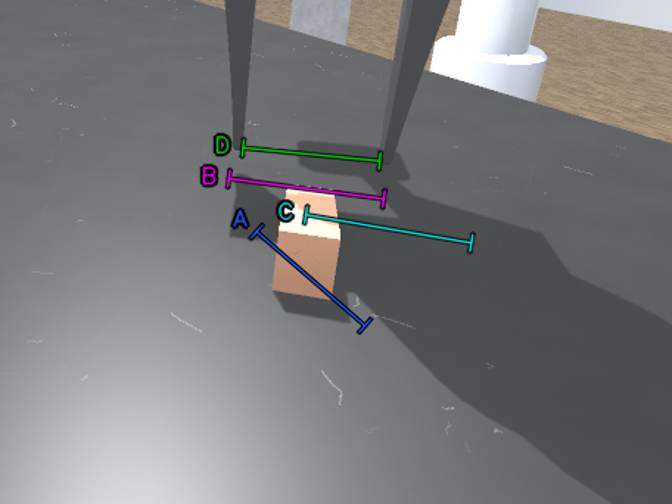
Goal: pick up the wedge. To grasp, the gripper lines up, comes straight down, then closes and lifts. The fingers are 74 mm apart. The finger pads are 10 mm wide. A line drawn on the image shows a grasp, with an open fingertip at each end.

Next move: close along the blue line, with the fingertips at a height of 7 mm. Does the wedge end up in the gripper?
No
